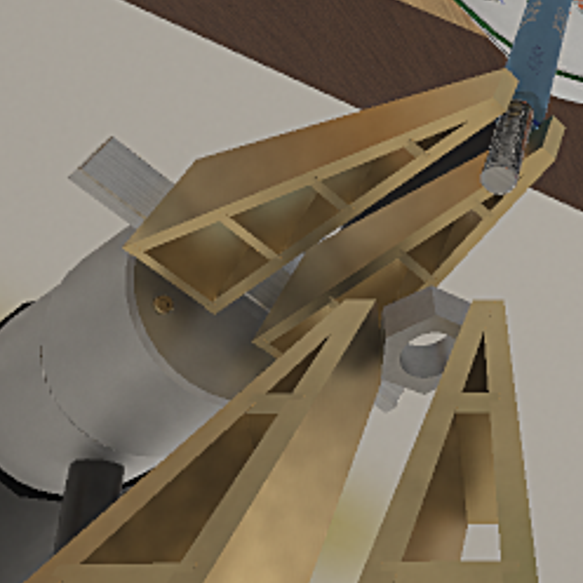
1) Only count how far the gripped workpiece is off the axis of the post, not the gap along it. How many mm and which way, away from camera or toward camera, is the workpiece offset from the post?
12.2 mm toward the camera.

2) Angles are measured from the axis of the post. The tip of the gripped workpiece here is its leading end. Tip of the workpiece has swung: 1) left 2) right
1

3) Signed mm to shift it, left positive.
-4.7 mm
